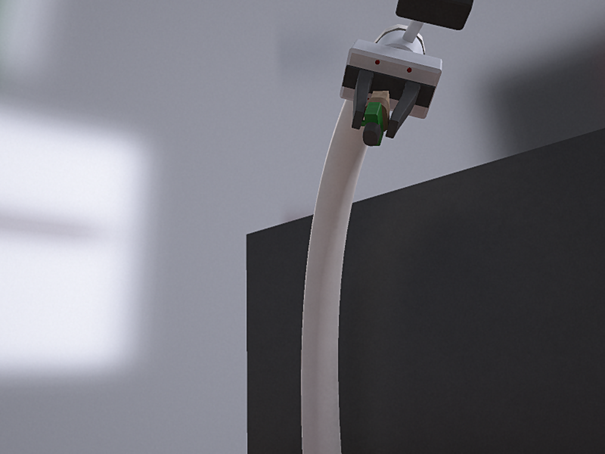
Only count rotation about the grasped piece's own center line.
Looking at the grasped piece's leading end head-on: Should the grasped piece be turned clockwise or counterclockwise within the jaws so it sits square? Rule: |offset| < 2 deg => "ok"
Clockwise
